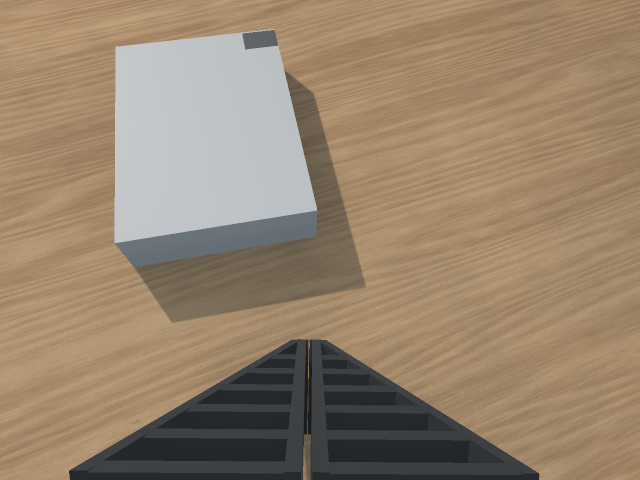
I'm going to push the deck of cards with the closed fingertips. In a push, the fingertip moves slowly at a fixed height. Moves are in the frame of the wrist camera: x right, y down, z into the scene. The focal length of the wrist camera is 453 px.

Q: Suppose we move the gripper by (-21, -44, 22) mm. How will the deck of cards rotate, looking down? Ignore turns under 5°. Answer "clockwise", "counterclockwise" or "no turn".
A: no turn
